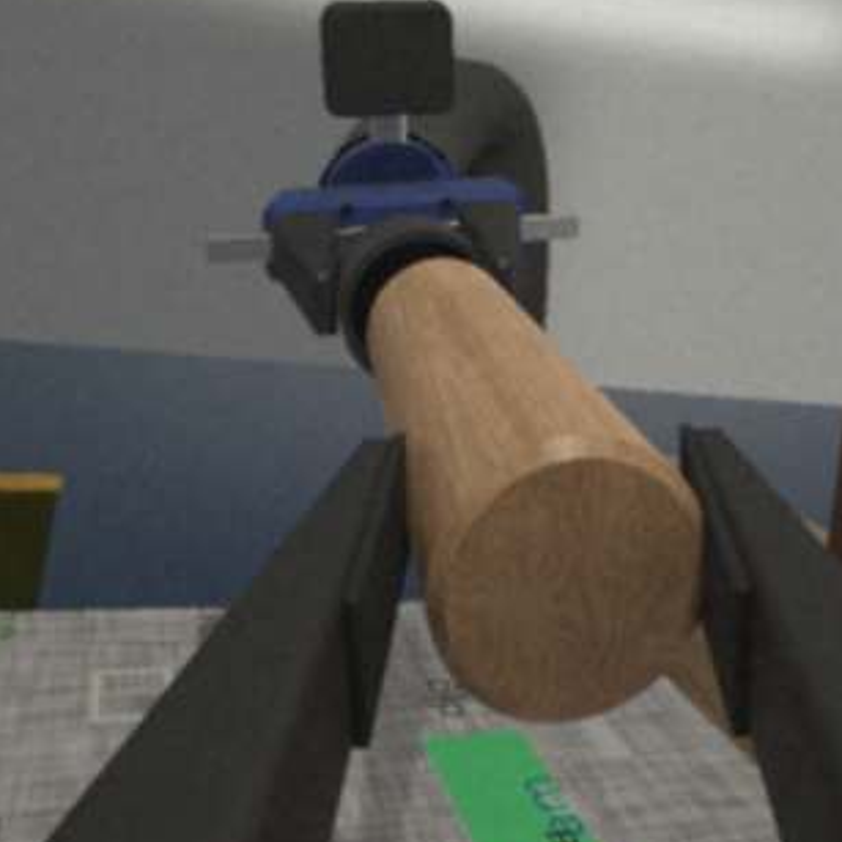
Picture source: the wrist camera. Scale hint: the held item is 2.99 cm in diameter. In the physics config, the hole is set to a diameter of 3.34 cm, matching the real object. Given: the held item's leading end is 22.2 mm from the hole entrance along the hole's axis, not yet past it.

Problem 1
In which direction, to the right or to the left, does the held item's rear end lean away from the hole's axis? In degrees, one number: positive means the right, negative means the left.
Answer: 0
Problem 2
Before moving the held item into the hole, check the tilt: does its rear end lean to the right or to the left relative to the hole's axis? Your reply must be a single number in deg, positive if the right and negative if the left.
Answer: 0
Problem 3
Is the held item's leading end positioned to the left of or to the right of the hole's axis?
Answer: Right
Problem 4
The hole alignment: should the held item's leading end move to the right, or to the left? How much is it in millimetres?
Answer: Left, 1.0 mm
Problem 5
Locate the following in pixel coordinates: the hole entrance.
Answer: (422, 311)
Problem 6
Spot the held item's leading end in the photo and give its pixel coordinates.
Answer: (440, 328)
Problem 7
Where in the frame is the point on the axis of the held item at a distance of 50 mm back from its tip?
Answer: (481, 406)
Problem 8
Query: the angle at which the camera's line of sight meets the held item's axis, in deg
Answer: 16°
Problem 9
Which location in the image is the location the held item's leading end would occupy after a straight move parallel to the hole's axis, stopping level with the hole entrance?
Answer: (427, 305)
